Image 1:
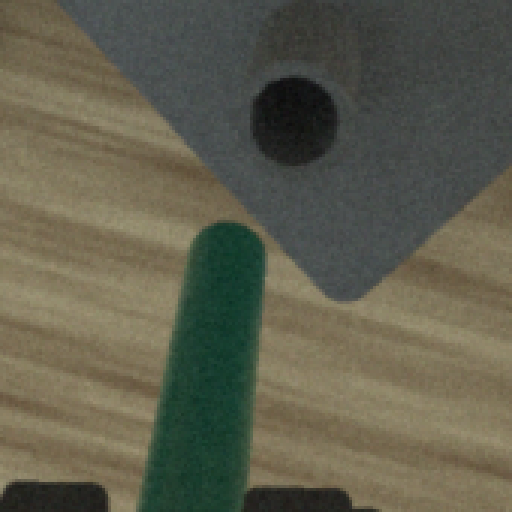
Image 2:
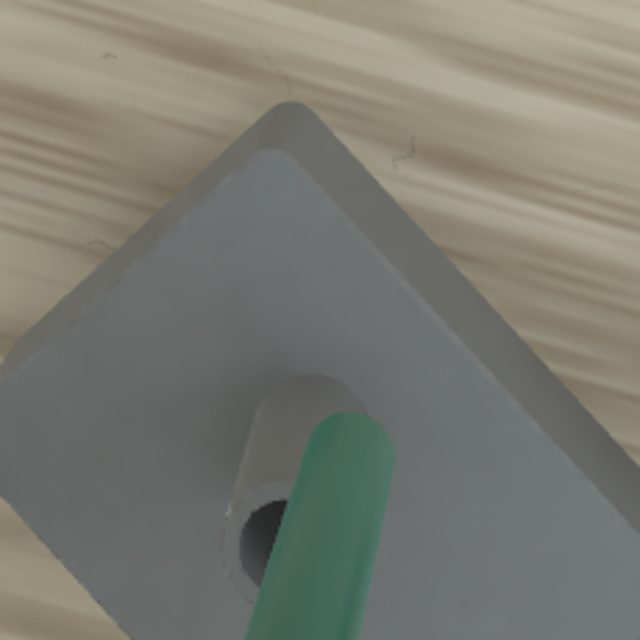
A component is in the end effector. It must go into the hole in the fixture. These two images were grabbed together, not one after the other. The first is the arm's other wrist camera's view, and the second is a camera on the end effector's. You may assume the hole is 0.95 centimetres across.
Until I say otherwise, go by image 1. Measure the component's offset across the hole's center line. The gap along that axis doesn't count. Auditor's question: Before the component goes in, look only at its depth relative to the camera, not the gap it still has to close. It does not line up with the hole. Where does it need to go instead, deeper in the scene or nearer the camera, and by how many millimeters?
Nearer the camera, 13.3 mm

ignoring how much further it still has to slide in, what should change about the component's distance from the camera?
make it closer

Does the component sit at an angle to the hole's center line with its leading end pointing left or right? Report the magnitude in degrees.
Left, 3°
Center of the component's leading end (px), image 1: (226, 260)
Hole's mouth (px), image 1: (293, 122)
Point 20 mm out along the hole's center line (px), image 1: (279, 196)
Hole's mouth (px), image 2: (287, 550)
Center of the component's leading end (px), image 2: (350, 456)
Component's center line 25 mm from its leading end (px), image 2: (311, 603)
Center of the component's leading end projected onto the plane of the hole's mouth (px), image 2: (355, 425)
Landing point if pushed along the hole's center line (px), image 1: (233, 234)
